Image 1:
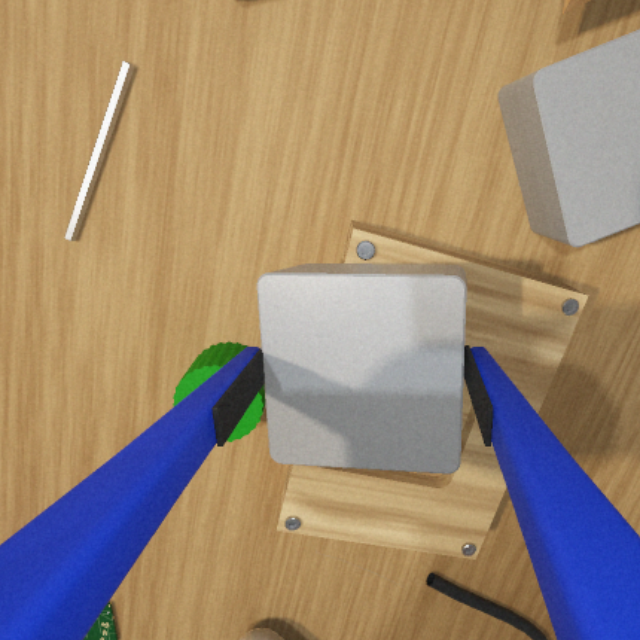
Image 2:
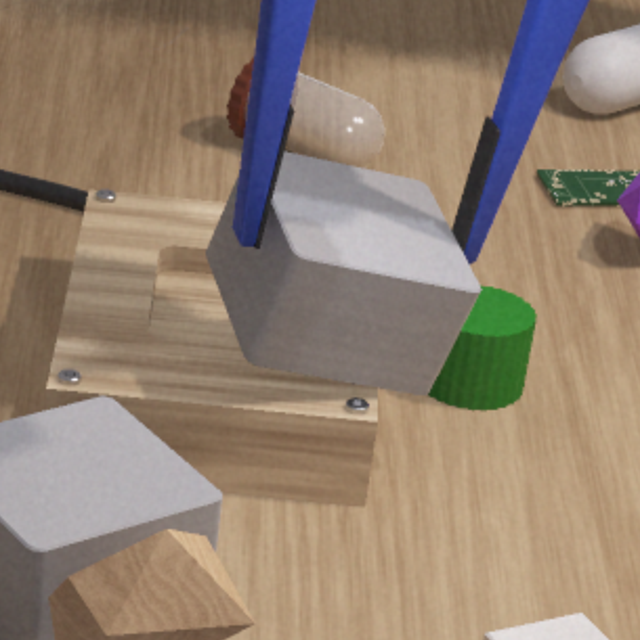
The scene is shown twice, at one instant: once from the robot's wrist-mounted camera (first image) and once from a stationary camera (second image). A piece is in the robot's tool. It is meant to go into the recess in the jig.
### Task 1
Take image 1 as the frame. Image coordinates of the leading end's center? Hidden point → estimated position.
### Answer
(381, 346)
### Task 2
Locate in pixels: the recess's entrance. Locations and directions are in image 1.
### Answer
(401, 414)
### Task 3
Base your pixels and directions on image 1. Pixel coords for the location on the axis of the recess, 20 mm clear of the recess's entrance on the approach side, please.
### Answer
(408, 442)
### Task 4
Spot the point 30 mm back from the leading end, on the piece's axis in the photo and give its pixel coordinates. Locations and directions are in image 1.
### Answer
(364, 372)
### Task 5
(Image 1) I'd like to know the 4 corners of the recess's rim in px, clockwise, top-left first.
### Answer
(345, 326), (496, 362), (448, 490), (308, 465)
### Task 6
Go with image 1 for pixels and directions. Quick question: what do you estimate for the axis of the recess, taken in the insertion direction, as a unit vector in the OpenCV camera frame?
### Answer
[-0.13, -0.36, 0.92]
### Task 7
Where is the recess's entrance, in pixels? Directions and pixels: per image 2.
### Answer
(254, 299)
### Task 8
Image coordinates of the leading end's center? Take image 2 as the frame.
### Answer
(314, 322)
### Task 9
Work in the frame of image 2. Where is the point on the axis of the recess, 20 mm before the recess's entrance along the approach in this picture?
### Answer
(261, 236)
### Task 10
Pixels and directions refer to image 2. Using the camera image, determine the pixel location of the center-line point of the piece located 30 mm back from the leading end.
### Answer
(357, 231)
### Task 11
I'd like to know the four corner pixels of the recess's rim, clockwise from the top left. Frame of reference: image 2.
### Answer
(160, 244), (356, 263), (356, 359), (146, 338)
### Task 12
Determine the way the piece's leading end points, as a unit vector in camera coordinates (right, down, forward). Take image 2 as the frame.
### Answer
[-0.33, 0.75, 0.57]
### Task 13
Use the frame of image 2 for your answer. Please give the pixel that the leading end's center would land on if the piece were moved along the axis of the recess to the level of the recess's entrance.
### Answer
(310, 352)
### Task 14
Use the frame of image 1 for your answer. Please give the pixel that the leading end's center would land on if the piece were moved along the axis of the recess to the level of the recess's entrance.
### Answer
(379, 337)
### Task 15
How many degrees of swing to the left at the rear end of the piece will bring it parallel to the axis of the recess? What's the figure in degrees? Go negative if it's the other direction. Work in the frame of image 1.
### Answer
-12
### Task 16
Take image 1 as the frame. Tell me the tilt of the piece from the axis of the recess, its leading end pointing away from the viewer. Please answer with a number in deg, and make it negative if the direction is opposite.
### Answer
+10
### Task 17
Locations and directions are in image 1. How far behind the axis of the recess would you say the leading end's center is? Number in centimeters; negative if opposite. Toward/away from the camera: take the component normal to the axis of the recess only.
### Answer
-3.21
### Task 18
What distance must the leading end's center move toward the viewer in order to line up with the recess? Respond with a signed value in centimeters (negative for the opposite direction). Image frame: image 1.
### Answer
-3.21
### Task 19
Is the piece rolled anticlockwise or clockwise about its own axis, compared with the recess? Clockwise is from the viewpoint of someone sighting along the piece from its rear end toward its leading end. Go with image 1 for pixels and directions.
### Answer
Anticlockwise
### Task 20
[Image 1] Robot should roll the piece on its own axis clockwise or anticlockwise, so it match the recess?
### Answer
clockwise
